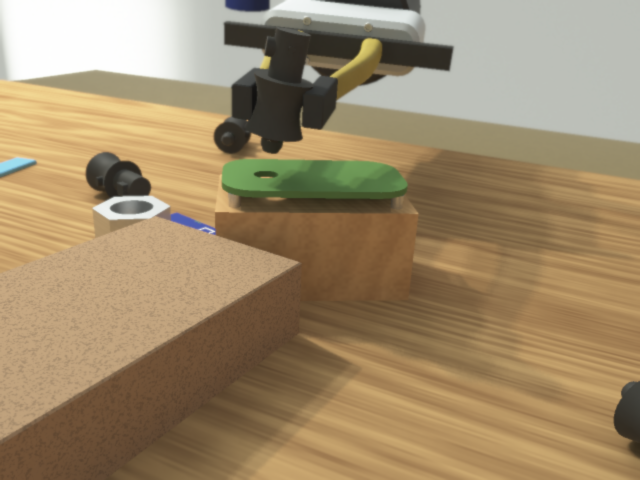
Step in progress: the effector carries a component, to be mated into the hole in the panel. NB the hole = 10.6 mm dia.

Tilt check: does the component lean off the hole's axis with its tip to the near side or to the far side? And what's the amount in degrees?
far side, 1.7 deg

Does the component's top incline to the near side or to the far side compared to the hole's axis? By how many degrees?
near side, 1.7 deg

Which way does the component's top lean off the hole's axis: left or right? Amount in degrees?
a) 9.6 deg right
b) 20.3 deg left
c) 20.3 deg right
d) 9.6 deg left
a

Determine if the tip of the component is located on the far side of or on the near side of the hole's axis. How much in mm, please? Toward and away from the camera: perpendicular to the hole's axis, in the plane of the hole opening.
near side, 1.2 mm
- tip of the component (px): (270, 151)
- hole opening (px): (266, 174)
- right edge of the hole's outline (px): (278, 174)
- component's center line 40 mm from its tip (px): (289, 53)
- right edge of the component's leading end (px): (277, 152)
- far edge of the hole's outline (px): (266, 170)
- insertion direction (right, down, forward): [-0.05, 0.92, 0.39]
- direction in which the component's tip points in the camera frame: [-0.22, 0.89, 0.40]
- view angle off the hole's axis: 72.9 deg
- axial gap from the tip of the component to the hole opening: 10.4 mm
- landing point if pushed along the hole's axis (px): (269, 175)
